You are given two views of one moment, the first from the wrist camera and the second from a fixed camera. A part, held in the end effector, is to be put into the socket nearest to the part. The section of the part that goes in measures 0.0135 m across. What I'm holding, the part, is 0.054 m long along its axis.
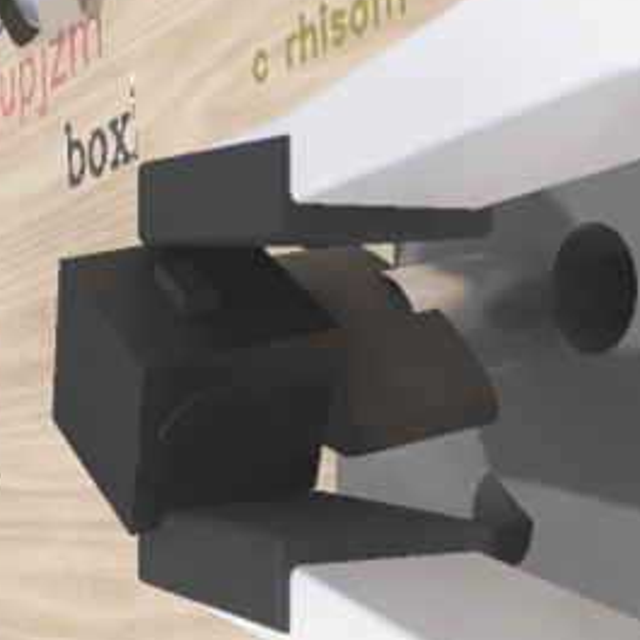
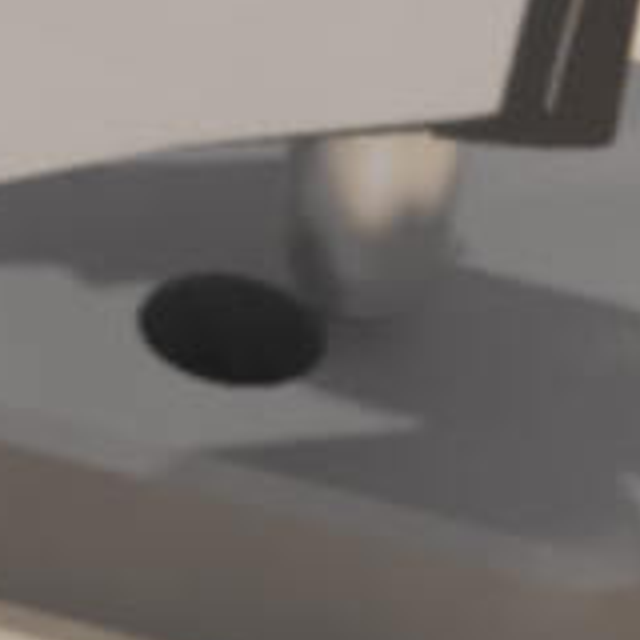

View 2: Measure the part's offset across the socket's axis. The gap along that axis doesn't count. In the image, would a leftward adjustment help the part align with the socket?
Yes
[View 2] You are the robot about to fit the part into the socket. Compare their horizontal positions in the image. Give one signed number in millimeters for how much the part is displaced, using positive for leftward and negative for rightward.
-8.6 mm
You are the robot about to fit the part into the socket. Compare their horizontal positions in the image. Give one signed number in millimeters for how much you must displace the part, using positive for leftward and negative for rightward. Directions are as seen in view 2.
+8.6 mm
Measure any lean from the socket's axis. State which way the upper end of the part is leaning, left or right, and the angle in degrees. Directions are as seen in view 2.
Left, 3 degrees
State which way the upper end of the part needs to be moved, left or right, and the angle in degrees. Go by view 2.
Right, 3 degrees
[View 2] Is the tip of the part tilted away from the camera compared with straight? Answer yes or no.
no
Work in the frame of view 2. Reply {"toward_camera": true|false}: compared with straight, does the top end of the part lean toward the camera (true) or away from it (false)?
{"toward_camera": false}
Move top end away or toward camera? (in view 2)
toward
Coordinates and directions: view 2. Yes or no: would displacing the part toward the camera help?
Yes
